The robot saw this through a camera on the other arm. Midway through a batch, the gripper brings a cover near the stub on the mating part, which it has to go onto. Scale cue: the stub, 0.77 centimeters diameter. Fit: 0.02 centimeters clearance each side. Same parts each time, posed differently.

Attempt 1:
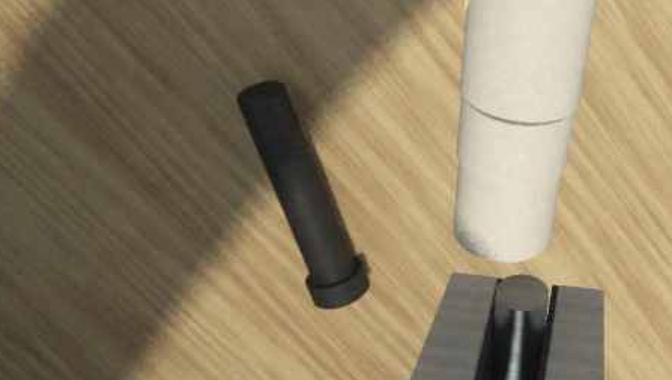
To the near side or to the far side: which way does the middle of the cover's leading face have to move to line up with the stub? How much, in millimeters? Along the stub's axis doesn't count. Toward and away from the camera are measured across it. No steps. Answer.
Far side, 0.9 mm
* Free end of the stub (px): (522, 292)
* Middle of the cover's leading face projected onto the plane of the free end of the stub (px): (498, 295)

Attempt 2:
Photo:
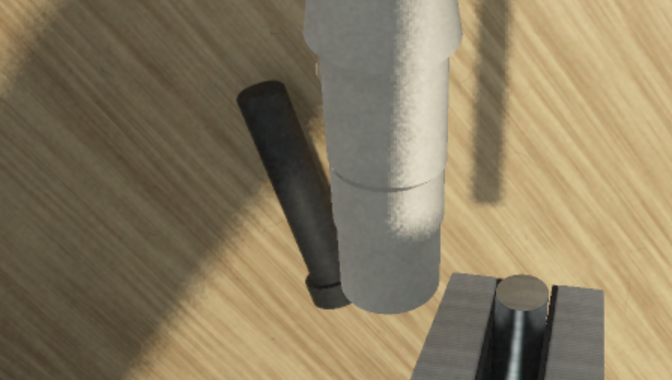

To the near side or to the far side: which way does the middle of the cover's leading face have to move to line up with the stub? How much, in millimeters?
Far side, 0.8 mm
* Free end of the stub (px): (522, 292)
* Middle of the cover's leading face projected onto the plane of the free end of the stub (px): (391, 294)

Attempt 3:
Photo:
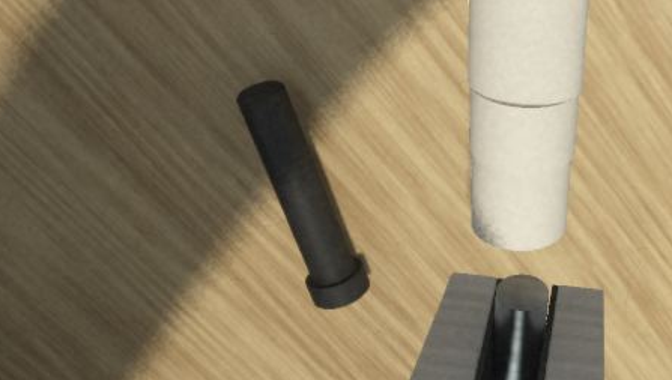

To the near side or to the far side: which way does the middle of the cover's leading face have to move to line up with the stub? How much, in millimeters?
Near side, 3.4 mm
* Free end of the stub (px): (522, 292)
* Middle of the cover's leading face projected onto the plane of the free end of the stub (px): (515, 275)

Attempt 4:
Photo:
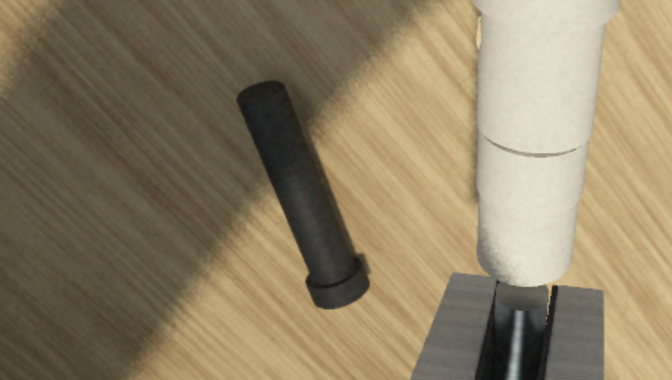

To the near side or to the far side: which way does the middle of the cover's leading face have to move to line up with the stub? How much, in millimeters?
Near side, 0.1 mm
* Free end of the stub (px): (522, 292)
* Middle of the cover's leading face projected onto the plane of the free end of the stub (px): (521, 291)

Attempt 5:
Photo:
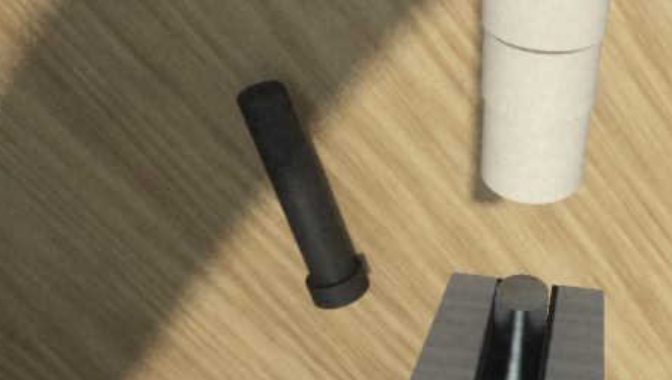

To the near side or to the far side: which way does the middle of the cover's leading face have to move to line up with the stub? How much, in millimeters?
0.0 mm
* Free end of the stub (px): (522, 292)
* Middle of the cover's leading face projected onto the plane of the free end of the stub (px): (522, 292)

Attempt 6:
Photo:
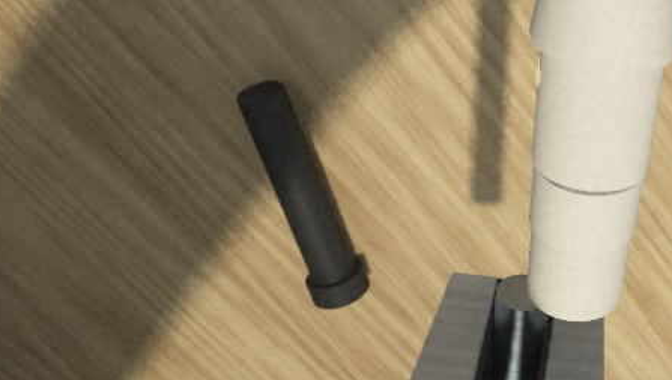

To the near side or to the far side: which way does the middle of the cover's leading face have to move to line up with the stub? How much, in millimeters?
Far side, 2.8 mm
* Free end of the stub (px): (522, 292)
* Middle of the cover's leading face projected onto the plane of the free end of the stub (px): (571, 310)
